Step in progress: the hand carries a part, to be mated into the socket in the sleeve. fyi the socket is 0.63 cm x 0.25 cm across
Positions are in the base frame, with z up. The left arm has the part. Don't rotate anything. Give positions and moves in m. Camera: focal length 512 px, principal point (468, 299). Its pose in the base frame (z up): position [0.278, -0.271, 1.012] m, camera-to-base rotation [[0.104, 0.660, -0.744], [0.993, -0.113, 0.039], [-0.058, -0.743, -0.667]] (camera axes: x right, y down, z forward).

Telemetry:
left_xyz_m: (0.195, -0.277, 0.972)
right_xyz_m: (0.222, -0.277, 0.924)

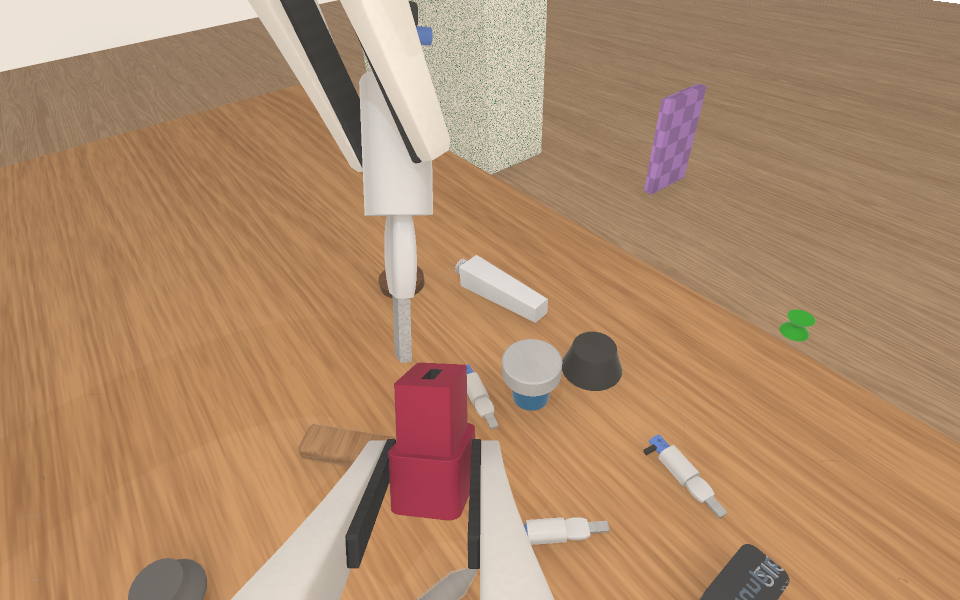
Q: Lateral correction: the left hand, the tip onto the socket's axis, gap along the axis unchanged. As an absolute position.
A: (0.194, -0.272, 0.971)
